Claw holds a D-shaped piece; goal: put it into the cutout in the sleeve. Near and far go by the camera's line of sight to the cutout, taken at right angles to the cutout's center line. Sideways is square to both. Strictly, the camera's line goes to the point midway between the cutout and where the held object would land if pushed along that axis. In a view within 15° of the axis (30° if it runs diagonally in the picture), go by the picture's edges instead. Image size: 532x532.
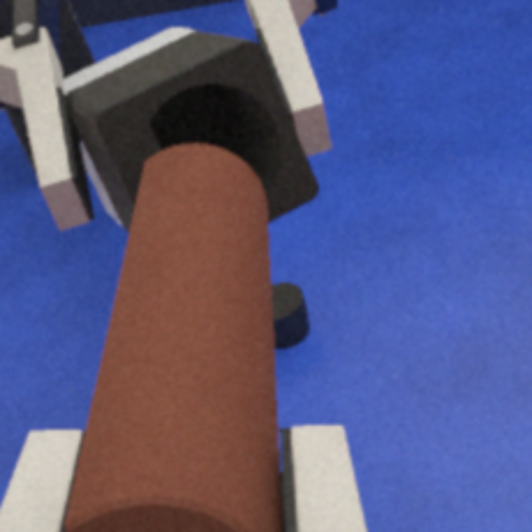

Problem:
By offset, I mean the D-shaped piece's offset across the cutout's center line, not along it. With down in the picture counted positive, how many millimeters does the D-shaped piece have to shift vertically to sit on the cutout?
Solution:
-12.5 mm

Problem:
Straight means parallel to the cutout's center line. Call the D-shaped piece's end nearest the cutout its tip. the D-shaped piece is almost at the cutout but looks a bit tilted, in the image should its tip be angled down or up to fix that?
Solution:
its tip should be angled down.

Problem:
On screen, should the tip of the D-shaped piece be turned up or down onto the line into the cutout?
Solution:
down

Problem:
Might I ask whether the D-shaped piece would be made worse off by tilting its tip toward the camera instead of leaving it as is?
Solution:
No

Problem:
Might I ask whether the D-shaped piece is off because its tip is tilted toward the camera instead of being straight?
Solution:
No

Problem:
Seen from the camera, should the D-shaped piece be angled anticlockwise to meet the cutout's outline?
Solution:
Yes
